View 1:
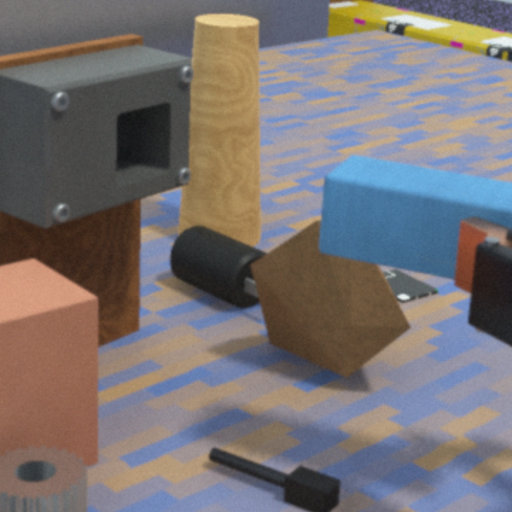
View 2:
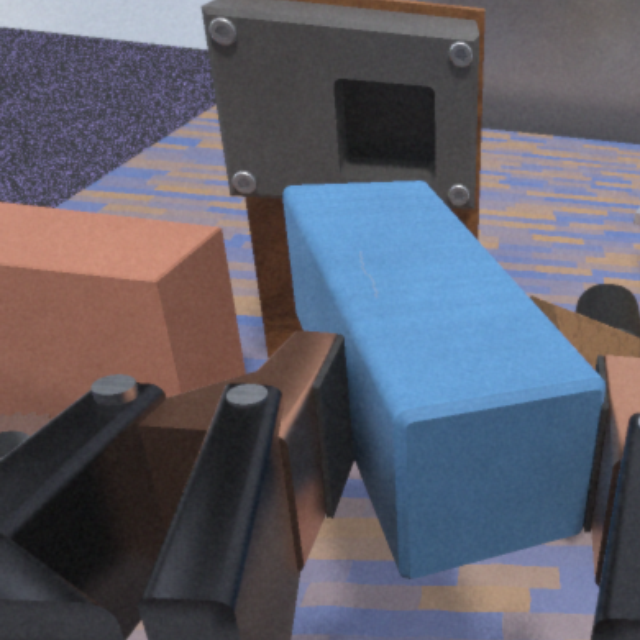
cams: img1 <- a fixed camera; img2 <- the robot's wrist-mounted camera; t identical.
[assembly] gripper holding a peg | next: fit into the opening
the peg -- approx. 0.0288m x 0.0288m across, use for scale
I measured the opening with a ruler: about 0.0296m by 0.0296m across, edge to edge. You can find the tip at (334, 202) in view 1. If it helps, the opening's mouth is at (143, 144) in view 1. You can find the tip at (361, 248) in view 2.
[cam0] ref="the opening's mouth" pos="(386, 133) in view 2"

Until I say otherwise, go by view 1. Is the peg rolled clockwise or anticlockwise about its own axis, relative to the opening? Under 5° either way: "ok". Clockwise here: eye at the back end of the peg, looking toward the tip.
ok
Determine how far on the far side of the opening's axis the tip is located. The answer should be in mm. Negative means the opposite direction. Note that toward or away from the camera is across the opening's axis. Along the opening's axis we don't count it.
-0.1
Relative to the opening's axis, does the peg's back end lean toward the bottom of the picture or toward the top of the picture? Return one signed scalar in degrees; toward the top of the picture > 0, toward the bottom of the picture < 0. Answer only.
6
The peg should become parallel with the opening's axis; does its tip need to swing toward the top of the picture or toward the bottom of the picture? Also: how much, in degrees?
Up, 6°
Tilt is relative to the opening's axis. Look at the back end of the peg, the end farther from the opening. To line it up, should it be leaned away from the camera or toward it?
Toward it
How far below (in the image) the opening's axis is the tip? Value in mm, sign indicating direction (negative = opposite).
-0.2
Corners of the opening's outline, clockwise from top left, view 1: (116, 114), (171, 101), (169, 172), (116, 188)
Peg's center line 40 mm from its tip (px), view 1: (444, 223)
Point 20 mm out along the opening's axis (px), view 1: (181, 155)
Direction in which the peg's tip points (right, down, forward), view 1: [-0.94, -0.19, 0.30]
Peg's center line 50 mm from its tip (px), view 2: (433, 367)
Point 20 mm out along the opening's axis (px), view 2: (382, 151)
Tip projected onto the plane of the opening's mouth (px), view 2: (386, 132)
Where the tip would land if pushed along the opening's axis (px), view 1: (143, 143)
